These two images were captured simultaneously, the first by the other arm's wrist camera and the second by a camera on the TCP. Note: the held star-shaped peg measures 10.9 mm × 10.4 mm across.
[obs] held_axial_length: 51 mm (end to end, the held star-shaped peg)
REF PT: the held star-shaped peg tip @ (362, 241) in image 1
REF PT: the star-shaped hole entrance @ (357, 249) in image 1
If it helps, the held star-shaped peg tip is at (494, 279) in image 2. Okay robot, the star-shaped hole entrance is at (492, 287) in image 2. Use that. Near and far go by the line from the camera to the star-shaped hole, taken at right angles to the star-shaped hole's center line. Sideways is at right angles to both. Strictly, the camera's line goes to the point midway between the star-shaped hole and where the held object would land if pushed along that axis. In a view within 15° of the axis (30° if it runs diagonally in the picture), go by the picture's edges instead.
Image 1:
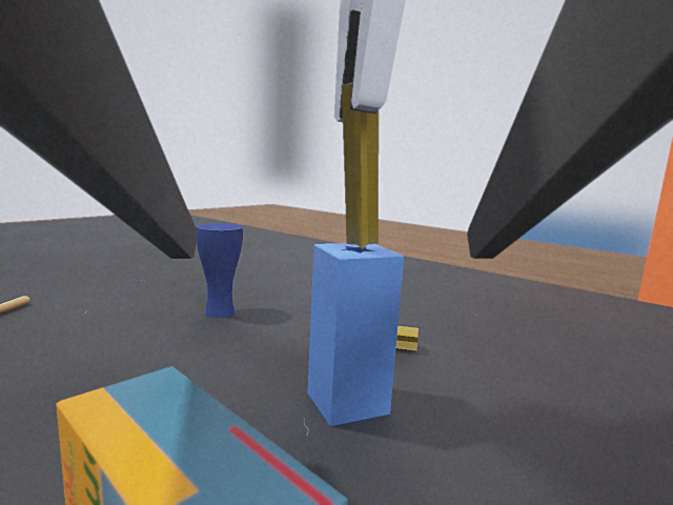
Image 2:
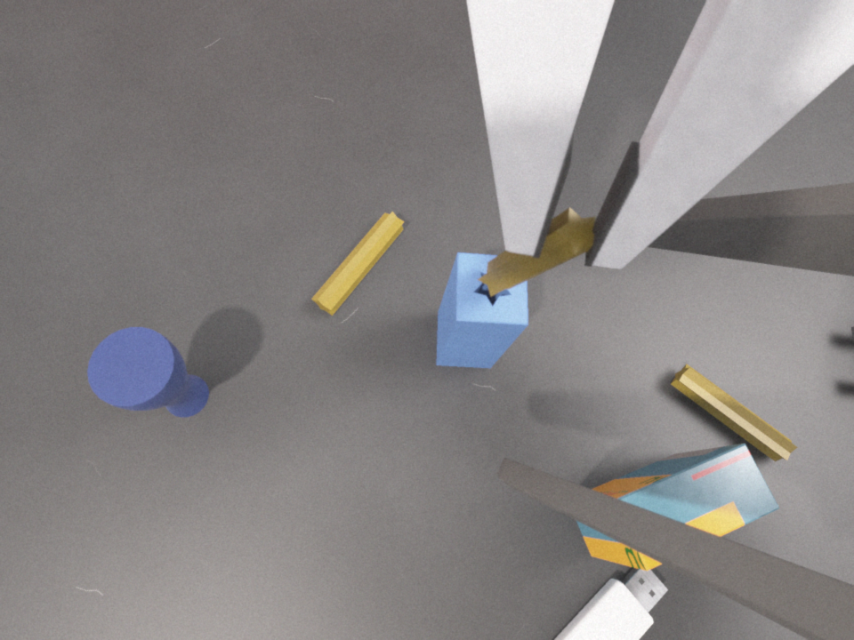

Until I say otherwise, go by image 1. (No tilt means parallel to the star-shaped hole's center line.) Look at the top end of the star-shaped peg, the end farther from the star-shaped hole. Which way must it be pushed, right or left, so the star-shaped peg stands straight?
Right
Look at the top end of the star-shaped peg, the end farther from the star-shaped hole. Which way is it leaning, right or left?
Left
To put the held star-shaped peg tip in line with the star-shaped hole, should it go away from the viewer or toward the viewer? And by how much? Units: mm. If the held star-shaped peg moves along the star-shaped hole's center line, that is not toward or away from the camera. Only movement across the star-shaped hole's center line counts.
Toward, 1 mm
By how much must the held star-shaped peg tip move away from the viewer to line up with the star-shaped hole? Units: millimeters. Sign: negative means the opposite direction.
-1
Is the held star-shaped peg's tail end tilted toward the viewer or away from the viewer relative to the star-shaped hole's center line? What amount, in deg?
Toward, 13.3°
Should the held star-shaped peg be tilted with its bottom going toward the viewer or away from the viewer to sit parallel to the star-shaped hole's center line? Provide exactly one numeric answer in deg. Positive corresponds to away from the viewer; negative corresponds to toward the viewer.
-13.3
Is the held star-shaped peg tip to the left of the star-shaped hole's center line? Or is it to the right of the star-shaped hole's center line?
Right
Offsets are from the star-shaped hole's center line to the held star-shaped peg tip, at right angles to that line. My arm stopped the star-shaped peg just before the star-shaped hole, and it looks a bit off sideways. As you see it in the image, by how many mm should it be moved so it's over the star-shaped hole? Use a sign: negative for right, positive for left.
+2 mm
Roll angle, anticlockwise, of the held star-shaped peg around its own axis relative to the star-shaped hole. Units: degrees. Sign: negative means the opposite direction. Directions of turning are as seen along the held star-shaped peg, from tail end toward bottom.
-9.6
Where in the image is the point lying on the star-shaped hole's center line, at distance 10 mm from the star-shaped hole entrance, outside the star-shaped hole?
(359, 220)
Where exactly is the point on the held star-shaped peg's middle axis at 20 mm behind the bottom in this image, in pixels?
(361, 185)
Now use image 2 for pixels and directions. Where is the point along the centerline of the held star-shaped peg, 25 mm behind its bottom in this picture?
(528, 259)
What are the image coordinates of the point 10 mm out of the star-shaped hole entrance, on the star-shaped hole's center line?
(499, 275)
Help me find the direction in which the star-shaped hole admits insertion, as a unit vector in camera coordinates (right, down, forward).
[-0.09, 0.32, 0.94]
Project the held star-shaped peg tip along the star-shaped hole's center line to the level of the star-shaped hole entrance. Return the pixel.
(492, 282)
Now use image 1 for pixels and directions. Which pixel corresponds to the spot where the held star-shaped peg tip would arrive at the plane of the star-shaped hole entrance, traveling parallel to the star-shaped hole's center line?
(362, 249)
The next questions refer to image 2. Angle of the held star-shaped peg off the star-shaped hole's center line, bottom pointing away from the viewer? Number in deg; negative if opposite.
+4.7
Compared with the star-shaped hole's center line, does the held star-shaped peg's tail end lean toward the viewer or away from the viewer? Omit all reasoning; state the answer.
Toward
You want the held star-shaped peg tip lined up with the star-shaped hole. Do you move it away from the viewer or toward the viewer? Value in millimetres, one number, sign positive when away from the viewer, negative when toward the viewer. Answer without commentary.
-2
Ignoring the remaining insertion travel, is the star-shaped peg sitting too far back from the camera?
Yes.
